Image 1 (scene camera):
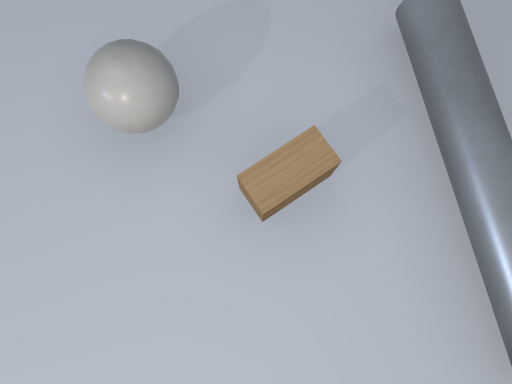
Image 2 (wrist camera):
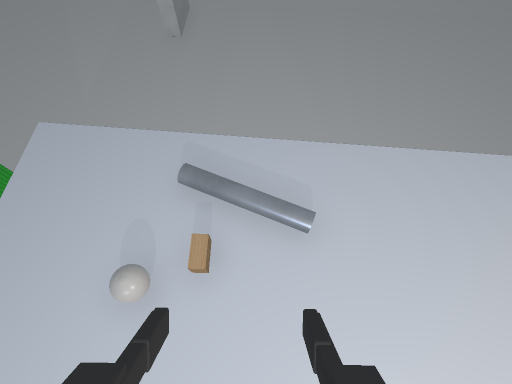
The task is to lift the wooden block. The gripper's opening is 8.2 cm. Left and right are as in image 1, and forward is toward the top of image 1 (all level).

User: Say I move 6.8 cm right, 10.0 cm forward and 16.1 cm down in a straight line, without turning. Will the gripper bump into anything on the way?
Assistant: No.
